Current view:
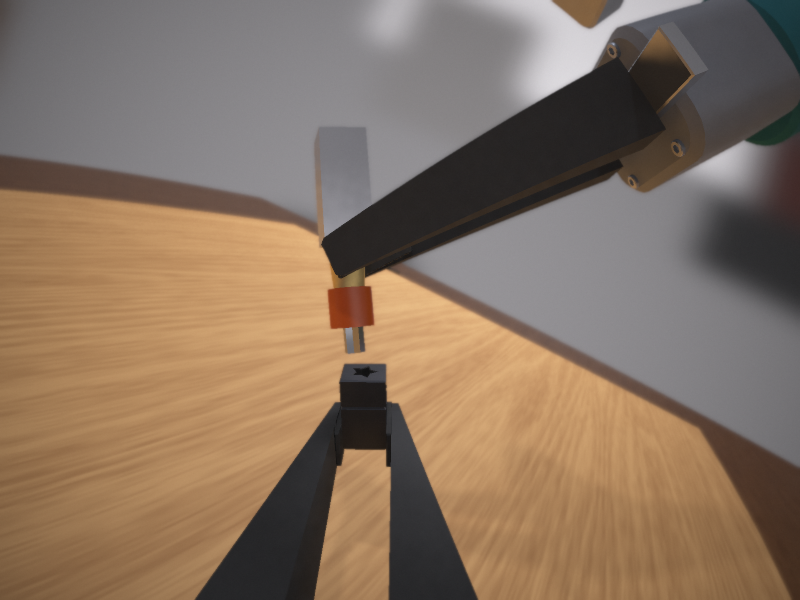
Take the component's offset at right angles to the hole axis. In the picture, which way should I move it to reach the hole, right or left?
right
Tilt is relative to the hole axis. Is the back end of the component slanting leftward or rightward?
It slants leftward.
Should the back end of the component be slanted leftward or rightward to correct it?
It should be slanted rightward.
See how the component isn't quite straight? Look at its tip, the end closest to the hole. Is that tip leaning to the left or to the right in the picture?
Right
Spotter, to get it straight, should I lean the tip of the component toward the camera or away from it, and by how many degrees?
Away from the camera, 18°
